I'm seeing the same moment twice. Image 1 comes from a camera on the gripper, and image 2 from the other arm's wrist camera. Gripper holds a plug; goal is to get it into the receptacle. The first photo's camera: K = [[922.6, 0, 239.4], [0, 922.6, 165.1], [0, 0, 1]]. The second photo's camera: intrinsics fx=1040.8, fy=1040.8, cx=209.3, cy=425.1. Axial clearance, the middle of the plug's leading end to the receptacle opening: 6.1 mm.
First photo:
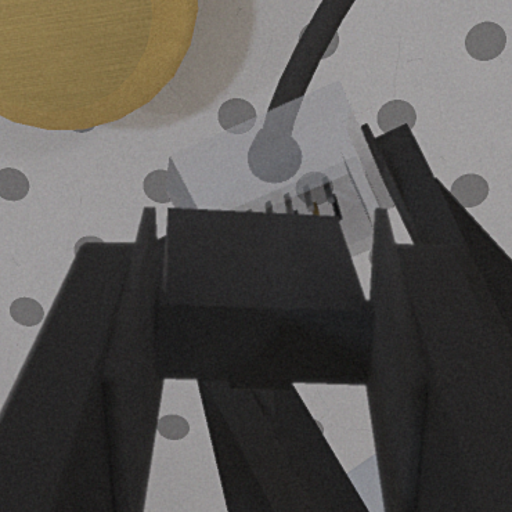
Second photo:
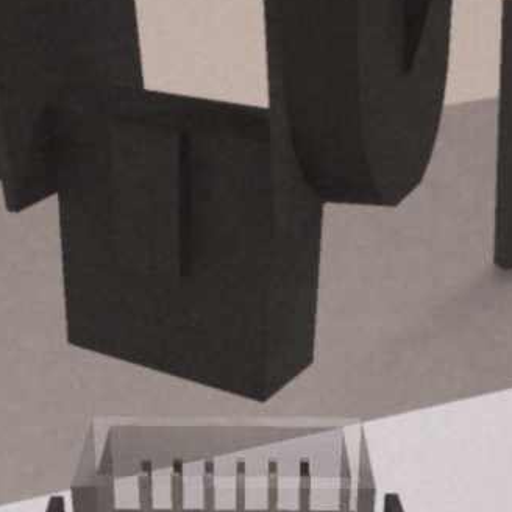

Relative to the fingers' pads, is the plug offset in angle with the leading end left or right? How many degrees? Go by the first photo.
left, 5°

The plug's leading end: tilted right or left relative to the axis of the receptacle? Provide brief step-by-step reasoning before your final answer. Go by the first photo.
Leading end at [249, 241]
10 mm back along its center line: [257, 291]
If it were straight, that would be at [252, 288]
The difference has a component of 4.4 px right
At about 10.27 px/mm, that's 4.4 / 10.27 = 0.4 mm
Its rear end leans asin(0.4 / 10) = 2° that way, so its leading end points left
Final answer: left

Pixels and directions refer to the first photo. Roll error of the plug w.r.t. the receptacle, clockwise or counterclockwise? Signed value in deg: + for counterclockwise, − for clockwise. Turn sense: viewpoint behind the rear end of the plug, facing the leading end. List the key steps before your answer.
Across its leading end, its midline runs from [165, 237] to [332, 245]
Matched to the receptacle, that would run from [174, 274] to [326, 207]
So it's rolled about 30° clockwise
Final answer: -30

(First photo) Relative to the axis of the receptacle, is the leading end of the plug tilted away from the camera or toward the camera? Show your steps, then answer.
Leading end at [249, 241]
10 mm back along its center line: [257, 291]
If it were straight, that would be at [252, 288]
The difference has a component of 4.4 px away from the camera
At about 8.96 px/mm, that's 4.4 / 8.96 = 0.5 mm
Its rear end leans asin(0.5 / 10) = 3° that way, so its leading end points toward the camera
Final answer: toward

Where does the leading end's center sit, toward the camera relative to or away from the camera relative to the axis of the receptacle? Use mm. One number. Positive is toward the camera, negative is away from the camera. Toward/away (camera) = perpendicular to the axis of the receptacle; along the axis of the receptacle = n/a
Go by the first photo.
3.0

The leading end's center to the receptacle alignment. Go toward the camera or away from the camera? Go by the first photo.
away

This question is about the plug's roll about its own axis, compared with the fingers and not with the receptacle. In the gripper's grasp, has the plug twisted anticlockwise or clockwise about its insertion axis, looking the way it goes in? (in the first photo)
Clockwise

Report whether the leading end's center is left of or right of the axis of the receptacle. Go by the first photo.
left

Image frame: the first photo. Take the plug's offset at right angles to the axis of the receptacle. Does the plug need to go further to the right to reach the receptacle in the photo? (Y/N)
Y
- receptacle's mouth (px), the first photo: [286, 236]
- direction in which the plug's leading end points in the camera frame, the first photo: [-0.07, -0.42, 0.90]
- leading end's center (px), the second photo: [188, 356]
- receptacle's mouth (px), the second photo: [224, 450]
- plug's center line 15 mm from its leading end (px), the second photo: [187, 165]
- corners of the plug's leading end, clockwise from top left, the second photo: [67, 345], [123, 313], [313, 366], [264, 405]
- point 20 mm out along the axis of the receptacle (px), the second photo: [222, 192]
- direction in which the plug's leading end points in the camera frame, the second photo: [-0.01, 0.87, 0.50]
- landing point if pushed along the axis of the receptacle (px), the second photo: [190, 426]
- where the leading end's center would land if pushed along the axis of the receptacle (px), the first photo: [248, 216]

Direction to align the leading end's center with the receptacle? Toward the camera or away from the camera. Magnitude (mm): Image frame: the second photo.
toward, 4.3 mm
